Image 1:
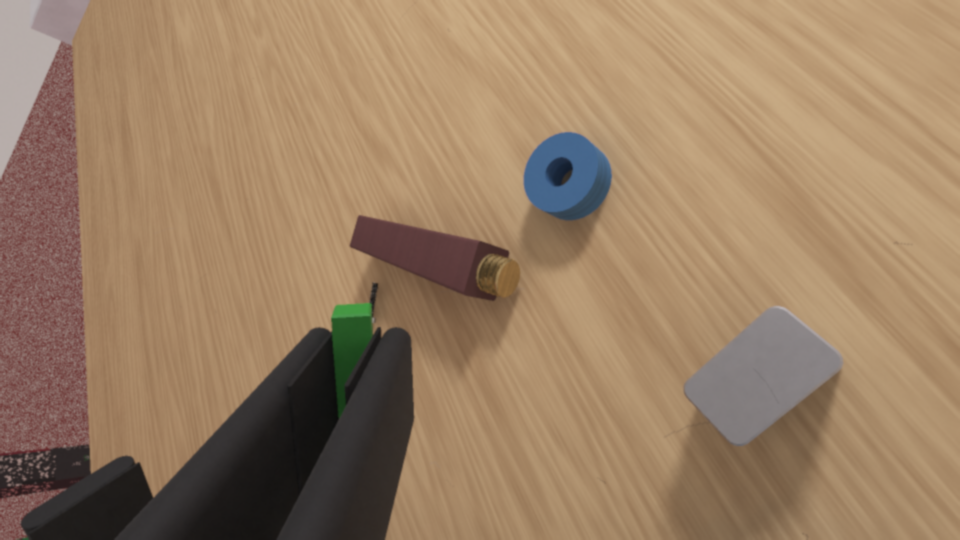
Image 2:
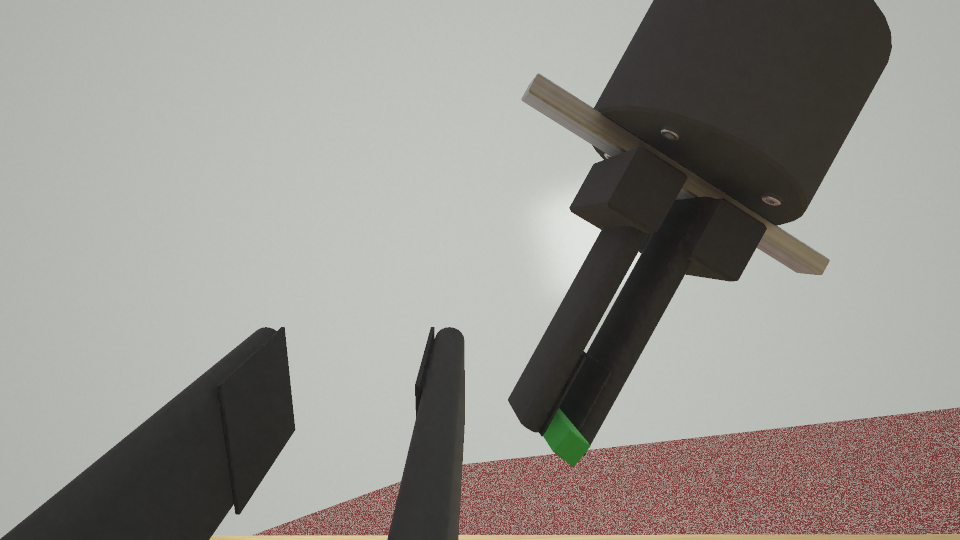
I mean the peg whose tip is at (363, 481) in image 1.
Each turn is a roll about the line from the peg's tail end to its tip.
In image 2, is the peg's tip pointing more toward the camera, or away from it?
Toward
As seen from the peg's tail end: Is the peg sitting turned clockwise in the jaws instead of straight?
No
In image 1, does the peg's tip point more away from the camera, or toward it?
Away
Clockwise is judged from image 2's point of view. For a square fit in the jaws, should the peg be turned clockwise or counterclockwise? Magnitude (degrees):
Counterclockwise, 11 deg
